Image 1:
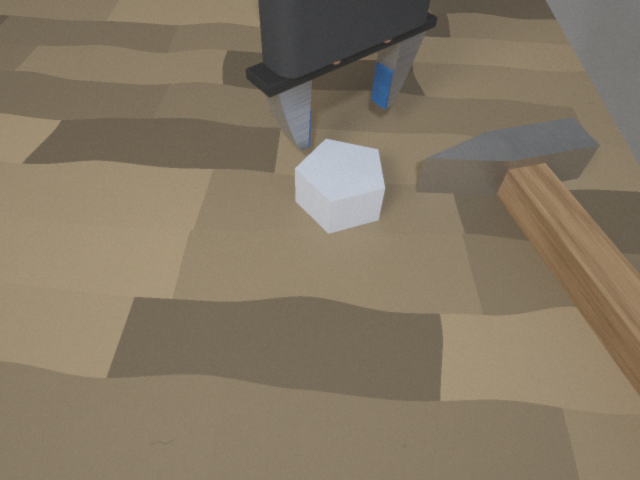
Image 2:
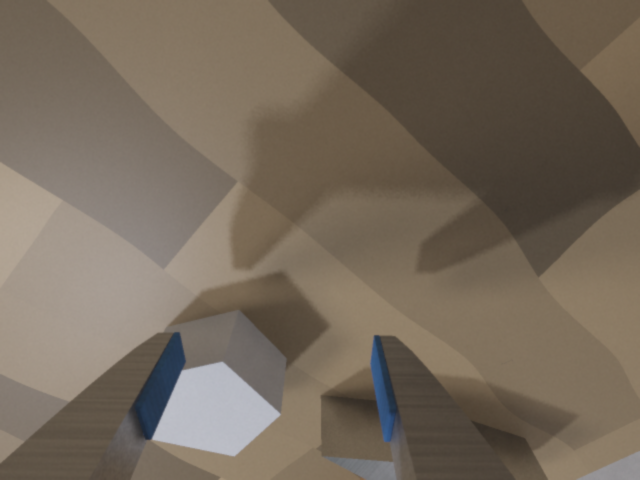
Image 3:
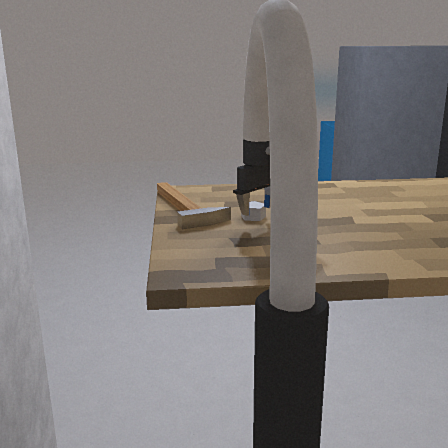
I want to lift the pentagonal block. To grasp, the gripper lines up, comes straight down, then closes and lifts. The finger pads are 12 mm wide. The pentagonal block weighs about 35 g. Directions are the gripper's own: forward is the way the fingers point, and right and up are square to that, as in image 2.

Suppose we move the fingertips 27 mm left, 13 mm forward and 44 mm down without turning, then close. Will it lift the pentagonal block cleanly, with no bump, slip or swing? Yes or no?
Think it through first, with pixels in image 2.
Open fingertips: (143, 405) and (288, 406)
Their height above the table: 12 mm
Way in: clear.
The fingers overlap it by 13 mm from their tips.
Width at the pads: 38 mm
Once gripped, the pads press on it about 20° from head-on.
Weight: about 35 g
Center of mass: (215, 382), 15 mm horizontally from the middle of where it's gripped
The pads can hold that.
Answer: Yes
